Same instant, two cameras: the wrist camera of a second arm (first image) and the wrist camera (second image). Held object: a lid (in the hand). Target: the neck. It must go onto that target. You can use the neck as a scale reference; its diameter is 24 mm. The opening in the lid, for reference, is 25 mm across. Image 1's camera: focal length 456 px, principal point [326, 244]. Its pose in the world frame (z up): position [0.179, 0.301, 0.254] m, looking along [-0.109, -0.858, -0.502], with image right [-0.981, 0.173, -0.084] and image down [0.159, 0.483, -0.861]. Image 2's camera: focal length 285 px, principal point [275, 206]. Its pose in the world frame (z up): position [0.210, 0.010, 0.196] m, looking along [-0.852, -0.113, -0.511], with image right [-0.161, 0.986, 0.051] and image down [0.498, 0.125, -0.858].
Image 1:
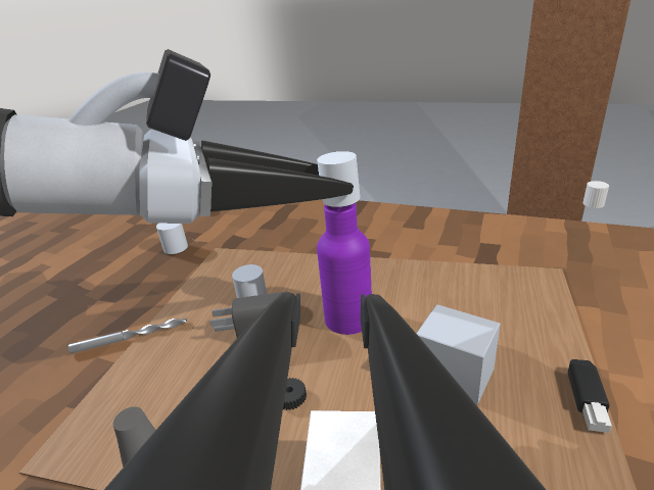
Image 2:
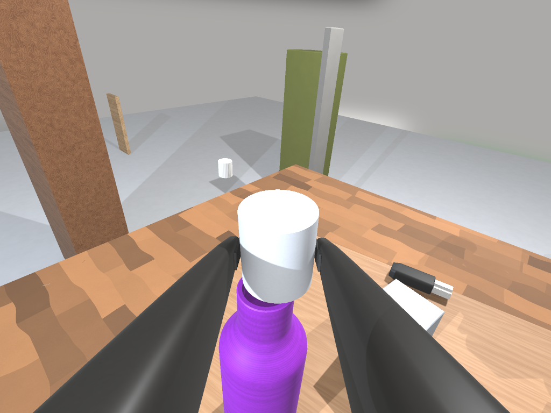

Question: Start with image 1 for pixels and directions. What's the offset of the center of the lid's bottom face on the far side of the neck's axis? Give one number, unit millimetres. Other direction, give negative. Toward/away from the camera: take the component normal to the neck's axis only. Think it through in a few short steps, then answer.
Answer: Image 1: bottom at [341, 199], neck at [339, 205]
Image 2: bottom at [277, 275], neck at [266, 287]
Let g be the gap along the axis, d the offset away from image 1's camera, and s the offset to the right in image 1
s ≈ 1.4 mm
In image 1 it looks 4.4 mm out along the axis: 0.9 g + 0.43 d = 4.4
In image 2 it looks 4.2 mm across the axis (right is positive): -0.95 d + 0.32 s = 4.2
Solving: g = 6.8 mm, d = -3.9 mm
=> -3.9

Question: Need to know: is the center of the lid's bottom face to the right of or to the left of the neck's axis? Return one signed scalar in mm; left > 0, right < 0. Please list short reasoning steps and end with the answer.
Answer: Bottom at [341, 199], neck at [339, 205]
Gap along the axis ≈ 6.7 mm
Pushed straight on, it lands at [342, 207]
Its miss has a component of 1.9 px right
Scale that way ≈ 1.35 px/mm
Offset = 1.9 / 1.35 = 1.4 mm
=> -1.4

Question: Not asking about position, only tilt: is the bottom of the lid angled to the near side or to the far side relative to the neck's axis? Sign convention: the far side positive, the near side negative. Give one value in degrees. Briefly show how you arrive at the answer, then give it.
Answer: Bottom at [341, 199]
30 mm back along its center line: [336, 159]
If it were straight, that would be at [338, 160]
The difference has a component of 0.4 px to the far side
At about 0.49 px/mm, that's 0.4 / 0.49 = 0.8 mm
Its upper end leans asin(0.8 / 30) = 2° that way, so its bottom points to the near side
=> -2

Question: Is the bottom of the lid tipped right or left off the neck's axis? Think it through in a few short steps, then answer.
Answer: Bottom at [341, 199]
30 mm back along its center line: [336, 159]
If it were straight, that would be at [338, 160]
The difference has a component of 1.7 px left
At about 1.43 px/mm, that's 1.7 / 1.43 = 1.2 mm
Its upper end leans asin(1.2 / 30) = 2° that way, so its bottom points right
=> right

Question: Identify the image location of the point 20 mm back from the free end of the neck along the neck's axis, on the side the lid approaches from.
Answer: [338, 180]

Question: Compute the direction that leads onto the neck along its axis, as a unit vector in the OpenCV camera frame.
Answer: [0.08, 0.86, 0.50]

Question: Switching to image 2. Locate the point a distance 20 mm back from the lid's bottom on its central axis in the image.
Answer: [277, 236]

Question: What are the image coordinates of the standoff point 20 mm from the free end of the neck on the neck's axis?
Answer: [267, 249]

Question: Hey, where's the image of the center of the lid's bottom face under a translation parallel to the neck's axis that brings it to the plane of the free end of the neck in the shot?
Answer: [276, 287]

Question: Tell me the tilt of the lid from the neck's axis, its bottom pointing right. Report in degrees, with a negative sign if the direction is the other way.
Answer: +2
